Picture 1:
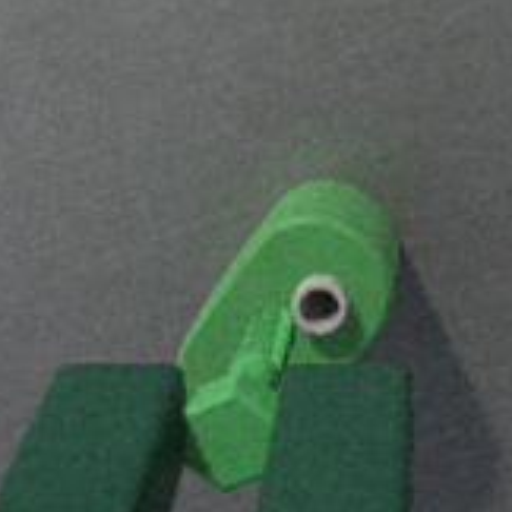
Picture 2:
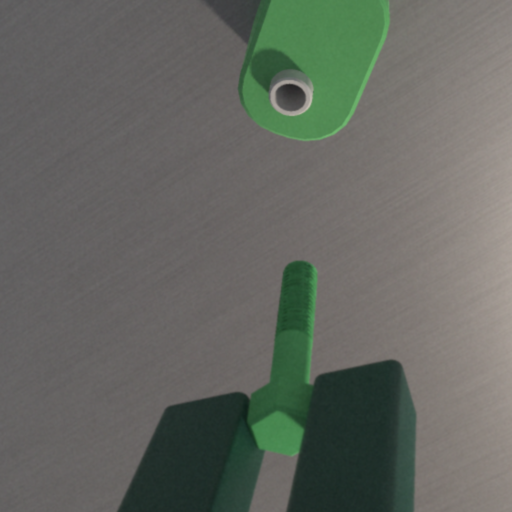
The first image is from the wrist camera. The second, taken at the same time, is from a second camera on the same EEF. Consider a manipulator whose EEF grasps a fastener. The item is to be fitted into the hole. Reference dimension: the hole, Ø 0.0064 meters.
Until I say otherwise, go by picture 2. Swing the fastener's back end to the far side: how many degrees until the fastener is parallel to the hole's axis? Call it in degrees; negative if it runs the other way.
0.0
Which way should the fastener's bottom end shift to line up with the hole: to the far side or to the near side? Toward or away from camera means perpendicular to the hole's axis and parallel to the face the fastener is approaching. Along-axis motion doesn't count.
near side
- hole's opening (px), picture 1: [319, 308]
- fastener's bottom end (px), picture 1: [273, 327]
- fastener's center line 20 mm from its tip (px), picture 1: [250, 386]
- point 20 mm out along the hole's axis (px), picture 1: [306, 351]
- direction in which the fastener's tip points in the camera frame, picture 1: [0.00, -0.14, 0.99]
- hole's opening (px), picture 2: [290, 97]
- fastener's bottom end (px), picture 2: [300, 272]
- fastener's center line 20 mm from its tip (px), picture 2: [292, 356]
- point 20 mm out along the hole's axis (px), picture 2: [282, 149]
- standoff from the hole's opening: 43.4 mm
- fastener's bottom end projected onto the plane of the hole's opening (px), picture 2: [313, 141]
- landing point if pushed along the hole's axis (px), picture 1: [308, 239]
